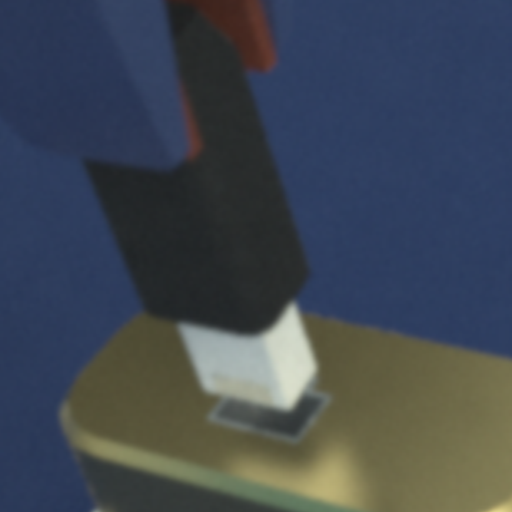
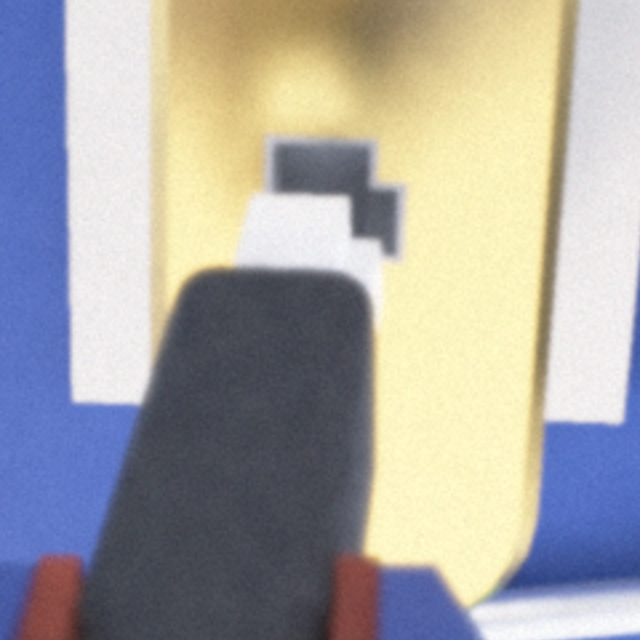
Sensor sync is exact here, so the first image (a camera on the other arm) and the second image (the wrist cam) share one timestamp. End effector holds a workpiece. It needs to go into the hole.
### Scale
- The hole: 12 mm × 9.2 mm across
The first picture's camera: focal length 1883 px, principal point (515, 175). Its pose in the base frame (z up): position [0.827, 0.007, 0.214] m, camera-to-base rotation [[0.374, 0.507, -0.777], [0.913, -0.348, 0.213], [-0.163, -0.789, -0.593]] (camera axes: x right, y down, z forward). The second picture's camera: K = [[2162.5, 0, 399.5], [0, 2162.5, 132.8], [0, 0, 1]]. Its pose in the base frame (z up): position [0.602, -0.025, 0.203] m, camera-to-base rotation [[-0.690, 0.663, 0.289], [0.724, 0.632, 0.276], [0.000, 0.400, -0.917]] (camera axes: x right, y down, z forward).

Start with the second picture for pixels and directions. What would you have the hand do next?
Swing the workpiece's tail end 3° to the right and 2° nearer to the camera, pivoting on its leading end. Turn it 3° clockwise, as seen from its tail end. Shift the workpiece 0.9 mm to the right and 1.1 mm nearer to the camera. Then push it straight in.
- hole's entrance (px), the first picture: (269, 408)
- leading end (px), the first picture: (261, 381)
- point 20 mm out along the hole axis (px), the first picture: (227, 283)
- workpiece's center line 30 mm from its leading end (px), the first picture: (191, 193)
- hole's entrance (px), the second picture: (319, 219)
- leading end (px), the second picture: (302, 268)
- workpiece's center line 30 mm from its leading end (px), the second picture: (248, 520)
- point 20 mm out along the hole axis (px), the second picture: (308, 356)
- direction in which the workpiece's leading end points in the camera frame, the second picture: [0.06, -0.43, 0.90]
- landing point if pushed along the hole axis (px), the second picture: (305, 232)
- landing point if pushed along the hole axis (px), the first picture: (272, 415)
